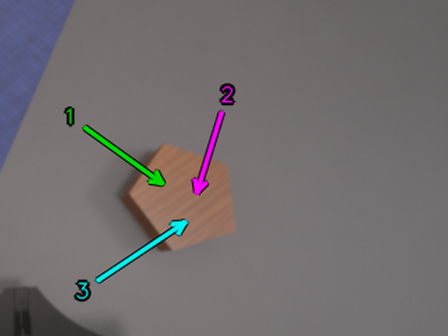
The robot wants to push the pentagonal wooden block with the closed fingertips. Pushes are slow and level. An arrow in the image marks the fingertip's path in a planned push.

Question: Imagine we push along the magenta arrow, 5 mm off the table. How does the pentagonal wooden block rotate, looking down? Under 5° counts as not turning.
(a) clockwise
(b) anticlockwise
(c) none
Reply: a
